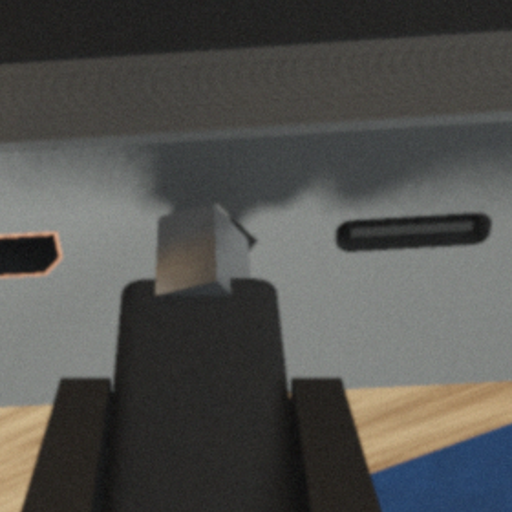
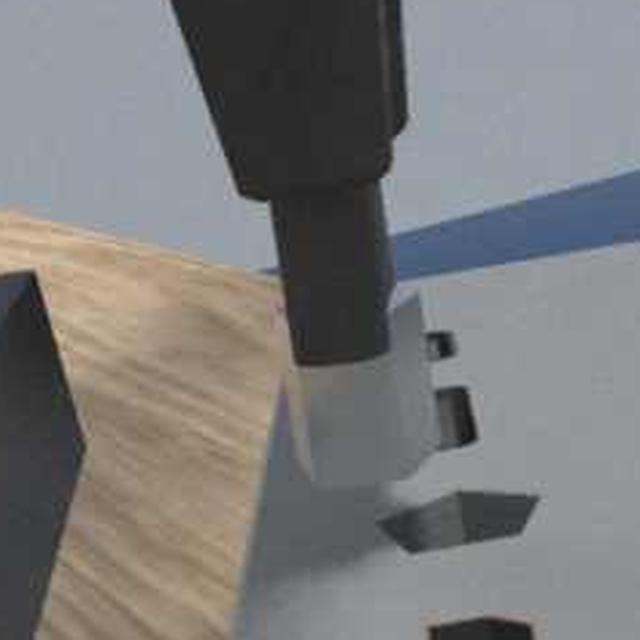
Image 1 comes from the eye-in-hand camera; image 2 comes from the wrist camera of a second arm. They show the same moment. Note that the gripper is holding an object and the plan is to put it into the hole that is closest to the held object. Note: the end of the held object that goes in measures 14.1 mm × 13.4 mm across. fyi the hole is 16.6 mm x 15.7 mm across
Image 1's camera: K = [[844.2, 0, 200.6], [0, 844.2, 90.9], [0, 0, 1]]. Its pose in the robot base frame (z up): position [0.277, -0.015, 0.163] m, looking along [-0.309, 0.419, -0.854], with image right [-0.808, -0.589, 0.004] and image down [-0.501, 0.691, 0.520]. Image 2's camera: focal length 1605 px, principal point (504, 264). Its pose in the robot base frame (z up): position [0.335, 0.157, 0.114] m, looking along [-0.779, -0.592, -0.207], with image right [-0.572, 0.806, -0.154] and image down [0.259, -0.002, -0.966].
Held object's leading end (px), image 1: (198, 236)
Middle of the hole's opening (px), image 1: (204, 244)
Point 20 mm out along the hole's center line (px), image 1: (205, 338)
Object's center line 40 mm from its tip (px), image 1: (201, 482)
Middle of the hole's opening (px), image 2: (461, 517)
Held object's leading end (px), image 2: (368, 464)
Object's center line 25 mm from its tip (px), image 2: (330, 211)
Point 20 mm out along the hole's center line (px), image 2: (427, 321)
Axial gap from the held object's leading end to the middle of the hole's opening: 7.1 mm
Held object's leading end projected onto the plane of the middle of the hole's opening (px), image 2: (381, 533)
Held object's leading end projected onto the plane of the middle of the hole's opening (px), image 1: (198, 207)

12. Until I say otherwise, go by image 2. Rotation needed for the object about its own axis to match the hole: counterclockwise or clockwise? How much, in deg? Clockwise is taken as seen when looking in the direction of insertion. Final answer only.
Counterclockwise, 4°

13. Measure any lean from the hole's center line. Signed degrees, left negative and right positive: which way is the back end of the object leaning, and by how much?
+2°

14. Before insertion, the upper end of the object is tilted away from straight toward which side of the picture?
Right

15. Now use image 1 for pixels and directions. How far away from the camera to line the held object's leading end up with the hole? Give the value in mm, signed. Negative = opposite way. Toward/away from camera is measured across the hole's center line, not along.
+7.9
